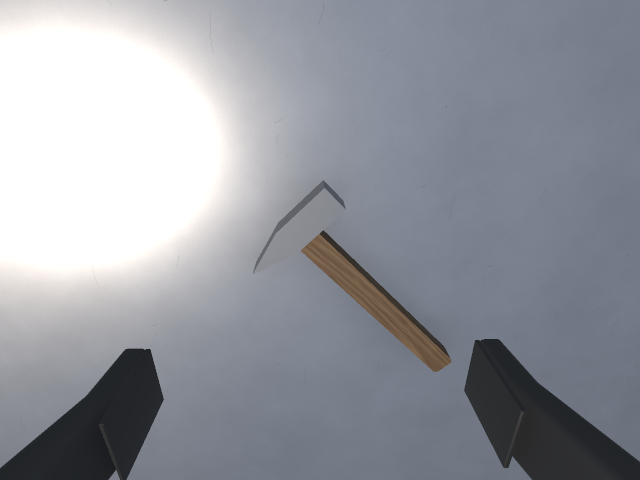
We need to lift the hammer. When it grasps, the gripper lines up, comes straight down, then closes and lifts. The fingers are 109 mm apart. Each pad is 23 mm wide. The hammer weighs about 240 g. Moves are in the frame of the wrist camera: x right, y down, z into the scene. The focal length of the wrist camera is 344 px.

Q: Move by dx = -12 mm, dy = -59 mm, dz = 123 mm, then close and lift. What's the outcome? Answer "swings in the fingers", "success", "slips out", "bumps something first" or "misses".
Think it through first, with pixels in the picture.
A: Open fingertips: (223, 222) and (377, 219)
Their height above the table: 7 mm
Way in: clear.
The fingers overlap it by 14 mm from their tips.
Width at the pads: 42 mm
Once gripped, the pads press on it about 30° from head-on.
Weight: about 240 g
Center of mass: (311, 236), 10 mm horizontally from the middle of where it's gripped
The pads can hold that.
Answer: success

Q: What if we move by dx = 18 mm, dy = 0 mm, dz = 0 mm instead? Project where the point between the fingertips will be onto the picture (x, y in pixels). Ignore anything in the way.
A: (365, 370)

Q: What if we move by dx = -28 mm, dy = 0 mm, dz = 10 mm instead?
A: (242, 359)
